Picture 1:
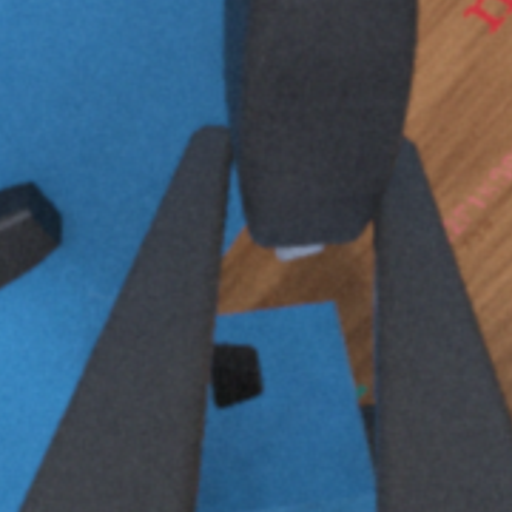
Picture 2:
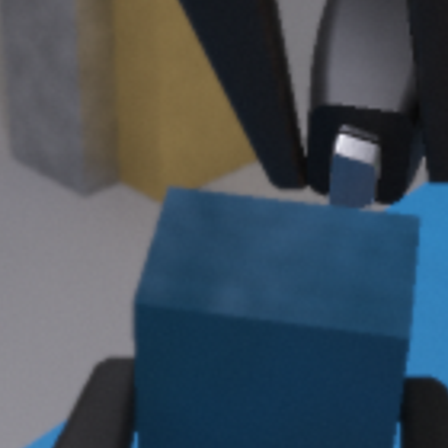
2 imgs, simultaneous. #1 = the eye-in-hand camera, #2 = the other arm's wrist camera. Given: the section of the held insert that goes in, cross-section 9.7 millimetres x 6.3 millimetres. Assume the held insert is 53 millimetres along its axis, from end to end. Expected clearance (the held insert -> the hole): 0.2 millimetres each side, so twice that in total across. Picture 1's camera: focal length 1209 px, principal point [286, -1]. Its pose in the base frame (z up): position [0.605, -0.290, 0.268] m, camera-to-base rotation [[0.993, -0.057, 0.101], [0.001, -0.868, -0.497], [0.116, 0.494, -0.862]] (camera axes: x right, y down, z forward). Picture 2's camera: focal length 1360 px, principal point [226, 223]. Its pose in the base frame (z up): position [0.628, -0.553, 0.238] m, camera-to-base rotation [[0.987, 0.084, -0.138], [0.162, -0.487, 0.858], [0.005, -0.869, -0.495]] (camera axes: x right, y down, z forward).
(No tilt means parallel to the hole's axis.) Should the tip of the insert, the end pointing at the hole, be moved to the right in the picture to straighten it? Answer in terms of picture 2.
Yes

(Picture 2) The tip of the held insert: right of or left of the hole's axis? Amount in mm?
Right, 8 mm
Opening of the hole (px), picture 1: [235, 372]
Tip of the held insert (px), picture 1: [296, 229]
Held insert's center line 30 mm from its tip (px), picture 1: [314, 51]
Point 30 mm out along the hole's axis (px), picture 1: [234, 238]
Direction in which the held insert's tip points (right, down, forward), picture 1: [-0.06, 0.77, 0.63]
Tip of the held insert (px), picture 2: [352, 183]
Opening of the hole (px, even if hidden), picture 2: [264, 329]
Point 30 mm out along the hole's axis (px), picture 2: [295, 174]
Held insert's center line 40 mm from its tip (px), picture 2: [385, 30]
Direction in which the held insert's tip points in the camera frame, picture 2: [-0.20, 0.62, -0.75]
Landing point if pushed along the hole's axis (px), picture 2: [329, 340]
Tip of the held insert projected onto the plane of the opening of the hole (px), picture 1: [290, 363]
